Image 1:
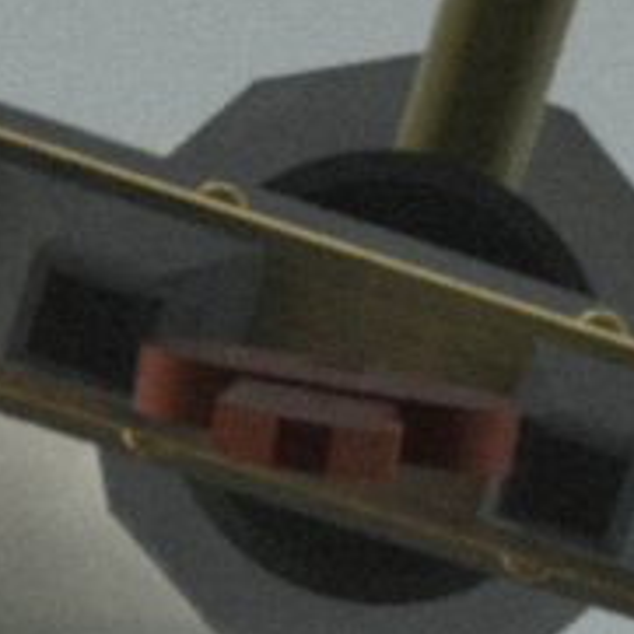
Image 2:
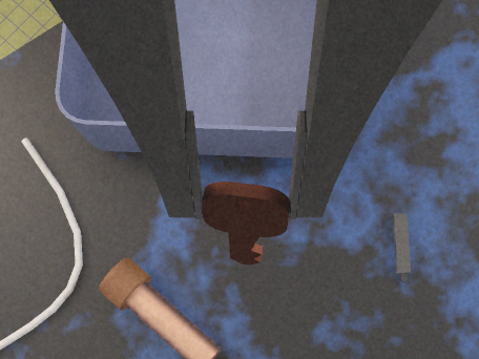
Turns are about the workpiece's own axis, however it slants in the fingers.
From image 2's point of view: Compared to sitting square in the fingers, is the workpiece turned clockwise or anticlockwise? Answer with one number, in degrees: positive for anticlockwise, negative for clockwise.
-8
